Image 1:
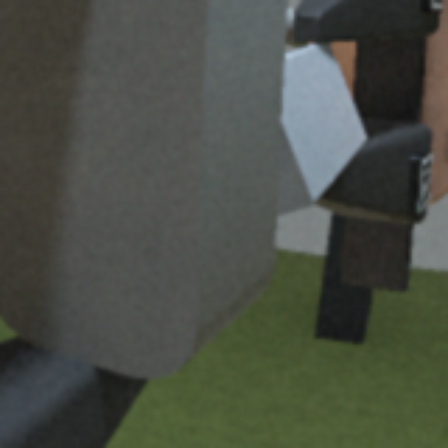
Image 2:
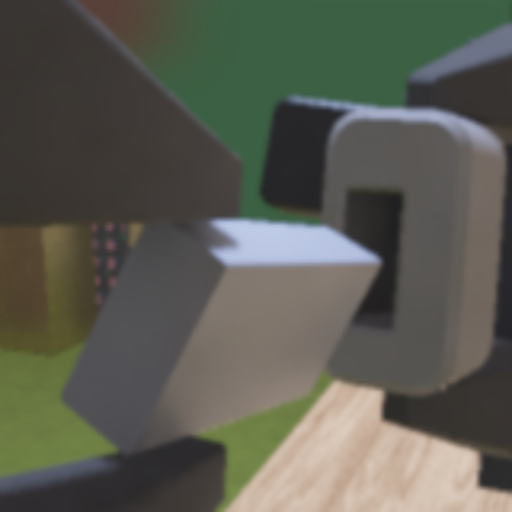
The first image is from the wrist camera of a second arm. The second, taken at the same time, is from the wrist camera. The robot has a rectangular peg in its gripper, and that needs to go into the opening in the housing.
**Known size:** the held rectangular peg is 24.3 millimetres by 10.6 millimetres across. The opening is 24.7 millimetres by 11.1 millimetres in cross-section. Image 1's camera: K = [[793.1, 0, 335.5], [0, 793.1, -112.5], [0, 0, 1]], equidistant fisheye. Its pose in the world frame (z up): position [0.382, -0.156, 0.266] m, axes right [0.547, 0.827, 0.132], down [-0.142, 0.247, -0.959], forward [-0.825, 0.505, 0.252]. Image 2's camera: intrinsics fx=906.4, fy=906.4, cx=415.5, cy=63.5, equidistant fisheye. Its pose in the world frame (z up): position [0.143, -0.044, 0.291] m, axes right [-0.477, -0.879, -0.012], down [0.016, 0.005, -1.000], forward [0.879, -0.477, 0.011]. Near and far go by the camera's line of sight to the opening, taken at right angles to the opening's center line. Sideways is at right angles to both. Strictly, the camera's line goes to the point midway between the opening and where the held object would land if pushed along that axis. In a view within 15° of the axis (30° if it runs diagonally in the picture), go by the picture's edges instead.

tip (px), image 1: (258, 146)
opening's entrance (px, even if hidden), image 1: (210, 131)
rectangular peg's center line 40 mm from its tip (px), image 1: (317, 104)
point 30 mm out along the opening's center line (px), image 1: (285, 102)
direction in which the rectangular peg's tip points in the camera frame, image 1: [-0.21, -0.09, -0.97]
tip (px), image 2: (315, 312)
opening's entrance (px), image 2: (367, 259)
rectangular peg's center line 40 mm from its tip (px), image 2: (179, 331)
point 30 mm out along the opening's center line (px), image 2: (288, 266)
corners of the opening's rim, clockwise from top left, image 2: (344, 187), (401, 192), (391, 331), (333, 323)
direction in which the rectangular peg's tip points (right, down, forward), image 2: [0.28, 0.20, 0.94]
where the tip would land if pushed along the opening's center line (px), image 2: (378, 299)
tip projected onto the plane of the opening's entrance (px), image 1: (190, 179)
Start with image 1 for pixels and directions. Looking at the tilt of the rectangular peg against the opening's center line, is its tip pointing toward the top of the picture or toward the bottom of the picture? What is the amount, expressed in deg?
down, 4°
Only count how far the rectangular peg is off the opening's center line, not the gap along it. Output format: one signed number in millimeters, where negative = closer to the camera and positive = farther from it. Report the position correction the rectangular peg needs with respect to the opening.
-6
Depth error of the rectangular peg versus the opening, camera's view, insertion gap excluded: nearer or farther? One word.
farther
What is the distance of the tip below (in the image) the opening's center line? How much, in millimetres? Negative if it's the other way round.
5
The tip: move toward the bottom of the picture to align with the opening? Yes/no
no
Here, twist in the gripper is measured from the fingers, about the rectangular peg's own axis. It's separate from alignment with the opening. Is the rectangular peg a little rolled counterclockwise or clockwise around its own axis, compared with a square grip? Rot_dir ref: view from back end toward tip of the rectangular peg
clockwise
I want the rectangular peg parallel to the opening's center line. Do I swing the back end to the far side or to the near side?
near side
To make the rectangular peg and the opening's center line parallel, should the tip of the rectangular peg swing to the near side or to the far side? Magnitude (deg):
far side, 2°
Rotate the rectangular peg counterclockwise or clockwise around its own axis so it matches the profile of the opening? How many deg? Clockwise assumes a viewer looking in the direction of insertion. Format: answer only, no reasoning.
counterclockwise, 24°
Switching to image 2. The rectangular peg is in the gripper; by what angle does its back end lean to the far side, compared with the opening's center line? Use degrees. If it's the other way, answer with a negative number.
-4
